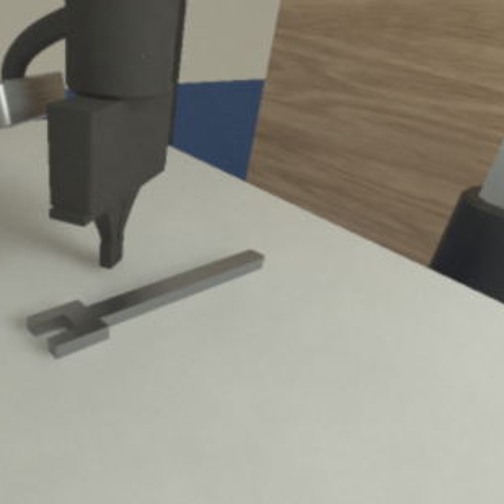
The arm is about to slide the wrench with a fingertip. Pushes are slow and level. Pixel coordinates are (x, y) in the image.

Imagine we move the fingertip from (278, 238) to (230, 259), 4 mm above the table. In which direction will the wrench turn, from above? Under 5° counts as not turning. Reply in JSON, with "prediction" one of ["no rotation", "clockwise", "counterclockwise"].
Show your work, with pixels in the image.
In the image, it goes mostly left.
The center of mass is at (154, 295).
The push's line passes through the center of mass.
Pushing left, through the center of mass, slides it with almost no turn.
Answer: {"prediction": "no rotation"}
